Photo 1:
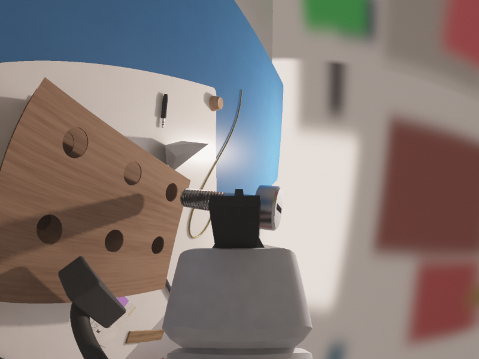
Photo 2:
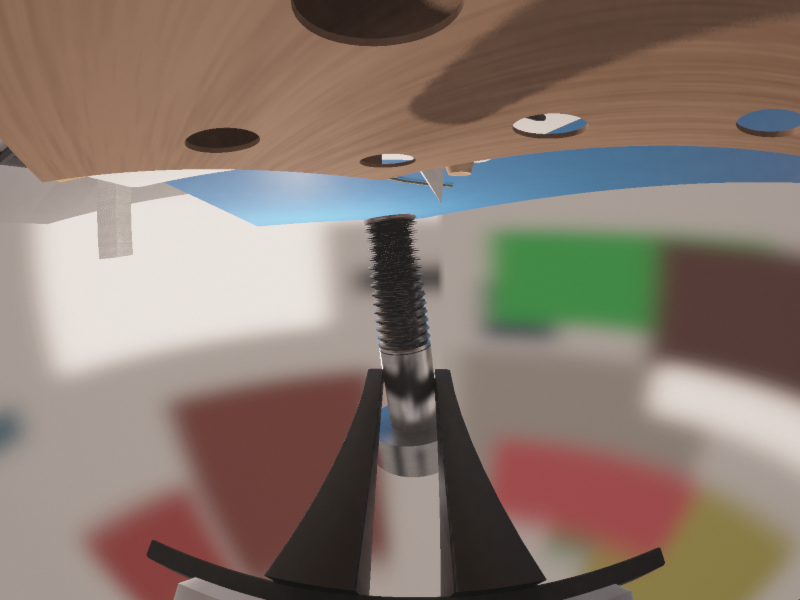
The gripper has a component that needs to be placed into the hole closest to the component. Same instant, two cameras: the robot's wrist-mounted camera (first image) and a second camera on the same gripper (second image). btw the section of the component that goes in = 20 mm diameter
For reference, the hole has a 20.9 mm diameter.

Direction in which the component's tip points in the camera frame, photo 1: [-0.92, -0.06, 0.38]
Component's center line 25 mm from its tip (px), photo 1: (205, 200)
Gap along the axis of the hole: 21.7 mm
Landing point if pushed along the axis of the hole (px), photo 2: (386, 159)
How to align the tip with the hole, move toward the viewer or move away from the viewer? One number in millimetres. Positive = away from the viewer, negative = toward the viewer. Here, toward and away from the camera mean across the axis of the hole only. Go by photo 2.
3.5
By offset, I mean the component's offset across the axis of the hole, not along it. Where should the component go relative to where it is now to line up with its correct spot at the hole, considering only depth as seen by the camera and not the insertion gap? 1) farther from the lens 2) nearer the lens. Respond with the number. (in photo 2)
1
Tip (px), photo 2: (389, 217)
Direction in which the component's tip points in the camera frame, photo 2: [-0.12, -0.98, -0.17]
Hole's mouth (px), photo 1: (171, 192)
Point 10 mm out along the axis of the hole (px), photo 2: (388, 187)
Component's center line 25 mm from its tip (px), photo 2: (397, 286)
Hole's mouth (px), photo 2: (387, 161)
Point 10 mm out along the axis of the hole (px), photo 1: (178, 193)
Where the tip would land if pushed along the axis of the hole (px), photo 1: (169, 194)
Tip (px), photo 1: (185, 197)
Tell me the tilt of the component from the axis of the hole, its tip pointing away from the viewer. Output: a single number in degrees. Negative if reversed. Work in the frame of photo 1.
3.6
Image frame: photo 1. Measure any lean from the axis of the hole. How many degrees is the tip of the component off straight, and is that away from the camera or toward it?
3.6°, away from the camera
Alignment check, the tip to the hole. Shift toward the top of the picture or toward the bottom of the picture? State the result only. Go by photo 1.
Up
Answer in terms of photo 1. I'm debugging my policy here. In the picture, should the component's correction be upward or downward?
Upward
